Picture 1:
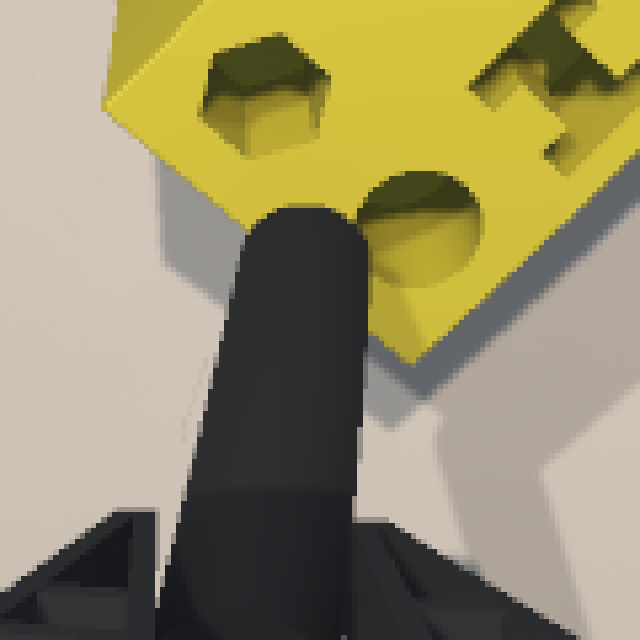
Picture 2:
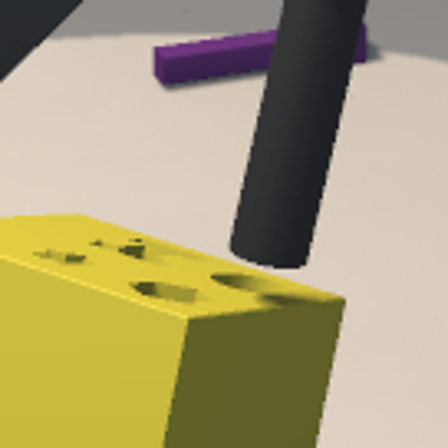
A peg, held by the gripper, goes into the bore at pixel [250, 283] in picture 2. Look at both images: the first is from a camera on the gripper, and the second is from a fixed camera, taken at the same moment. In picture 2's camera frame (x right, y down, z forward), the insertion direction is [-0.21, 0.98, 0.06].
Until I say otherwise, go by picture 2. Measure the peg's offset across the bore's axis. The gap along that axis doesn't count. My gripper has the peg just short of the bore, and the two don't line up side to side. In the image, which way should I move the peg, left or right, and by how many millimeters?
Left, 2.4 mm
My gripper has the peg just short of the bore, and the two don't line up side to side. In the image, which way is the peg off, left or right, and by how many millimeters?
Right, 2.4 mm
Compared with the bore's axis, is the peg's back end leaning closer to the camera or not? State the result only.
yes
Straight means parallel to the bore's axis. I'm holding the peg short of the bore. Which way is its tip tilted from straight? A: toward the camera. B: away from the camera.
B
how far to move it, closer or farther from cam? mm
farther, 16.3 mm
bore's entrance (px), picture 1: (418, 229)
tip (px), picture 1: (305, 263)
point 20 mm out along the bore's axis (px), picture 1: (436, 296)
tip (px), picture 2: (267, 254)
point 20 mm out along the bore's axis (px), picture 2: (268, 198)
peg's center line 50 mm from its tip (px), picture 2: (317, 39)
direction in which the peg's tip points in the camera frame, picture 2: [-0.25, 0.95, 0.17]
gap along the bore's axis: 10.3 mm
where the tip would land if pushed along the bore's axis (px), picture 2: (258, 299)
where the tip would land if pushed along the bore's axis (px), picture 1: (301, 230)
